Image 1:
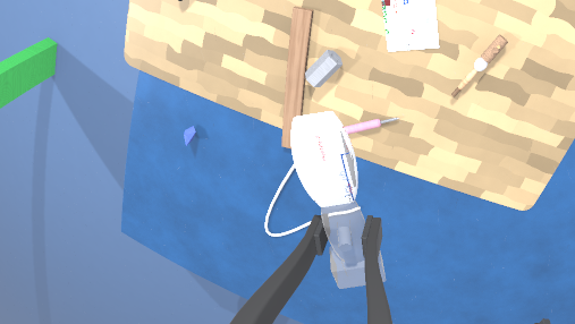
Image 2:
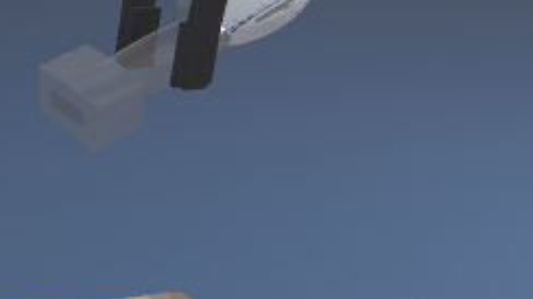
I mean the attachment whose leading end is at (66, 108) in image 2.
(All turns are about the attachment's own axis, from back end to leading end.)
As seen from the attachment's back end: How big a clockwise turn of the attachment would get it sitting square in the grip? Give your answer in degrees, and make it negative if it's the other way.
13
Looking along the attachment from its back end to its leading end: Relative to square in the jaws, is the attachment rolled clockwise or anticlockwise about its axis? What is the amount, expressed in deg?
13° anticlockwise
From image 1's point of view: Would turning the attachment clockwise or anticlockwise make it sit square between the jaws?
clockwise
